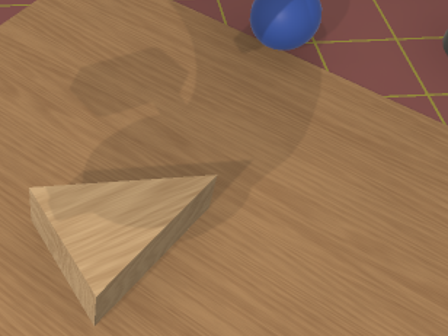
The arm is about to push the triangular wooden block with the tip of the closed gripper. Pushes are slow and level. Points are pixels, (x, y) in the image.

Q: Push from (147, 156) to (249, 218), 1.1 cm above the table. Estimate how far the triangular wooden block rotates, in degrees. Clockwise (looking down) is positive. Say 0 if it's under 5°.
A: 19

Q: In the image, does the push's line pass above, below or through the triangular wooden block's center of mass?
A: Above it

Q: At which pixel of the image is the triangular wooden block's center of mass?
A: (113, 232)
